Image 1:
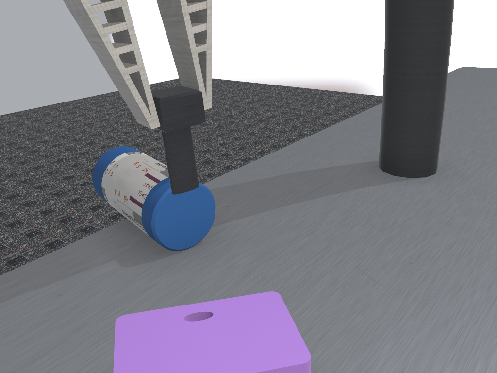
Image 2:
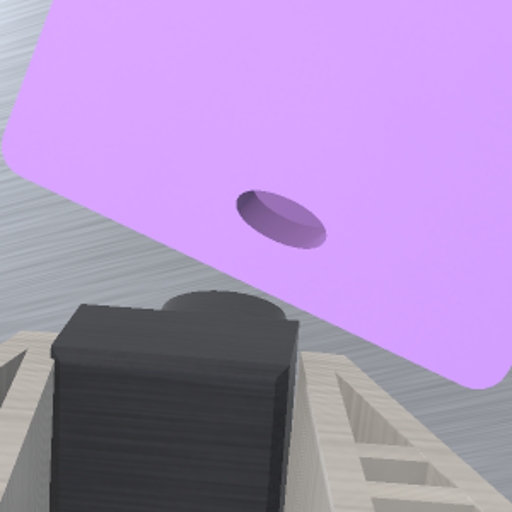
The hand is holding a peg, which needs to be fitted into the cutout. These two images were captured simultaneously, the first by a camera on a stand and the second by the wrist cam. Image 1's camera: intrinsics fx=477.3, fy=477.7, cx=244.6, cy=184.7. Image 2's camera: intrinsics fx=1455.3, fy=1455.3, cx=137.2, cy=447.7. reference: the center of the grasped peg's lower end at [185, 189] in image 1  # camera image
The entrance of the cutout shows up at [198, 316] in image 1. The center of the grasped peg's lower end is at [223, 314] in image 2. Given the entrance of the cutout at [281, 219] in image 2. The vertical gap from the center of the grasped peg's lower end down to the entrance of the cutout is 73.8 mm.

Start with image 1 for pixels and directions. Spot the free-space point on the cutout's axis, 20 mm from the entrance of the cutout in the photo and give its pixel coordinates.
[196, 283]
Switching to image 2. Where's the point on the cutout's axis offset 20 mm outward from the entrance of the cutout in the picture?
[262, 246]
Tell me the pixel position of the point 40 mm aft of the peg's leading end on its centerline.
[171, 449]
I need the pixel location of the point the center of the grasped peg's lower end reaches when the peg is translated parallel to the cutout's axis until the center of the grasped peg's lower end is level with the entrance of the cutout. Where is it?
[303, 195]
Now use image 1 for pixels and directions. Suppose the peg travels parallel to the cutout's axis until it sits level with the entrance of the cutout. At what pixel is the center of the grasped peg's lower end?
[196, 322]
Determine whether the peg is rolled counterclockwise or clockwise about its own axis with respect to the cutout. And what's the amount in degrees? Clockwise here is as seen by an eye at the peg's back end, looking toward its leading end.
counterclockwise, 21°
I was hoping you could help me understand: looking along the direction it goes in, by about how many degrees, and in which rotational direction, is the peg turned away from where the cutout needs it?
21° counterclockwise
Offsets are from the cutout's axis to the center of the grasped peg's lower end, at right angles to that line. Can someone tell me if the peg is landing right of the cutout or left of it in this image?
It's landing left of it.
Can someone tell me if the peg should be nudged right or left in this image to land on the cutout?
It should be nudged right.
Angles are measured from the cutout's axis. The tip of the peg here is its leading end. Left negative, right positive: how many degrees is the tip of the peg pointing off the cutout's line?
4°
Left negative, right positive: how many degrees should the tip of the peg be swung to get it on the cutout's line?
-4°
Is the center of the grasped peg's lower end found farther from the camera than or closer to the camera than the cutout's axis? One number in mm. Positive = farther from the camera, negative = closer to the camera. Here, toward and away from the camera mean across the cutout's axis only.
-5.0
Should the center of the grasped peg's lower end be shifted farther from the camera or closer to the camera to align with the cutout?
farther
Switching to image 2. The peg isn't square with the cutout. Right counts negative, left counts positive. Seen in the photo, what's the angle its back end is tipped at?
-3°
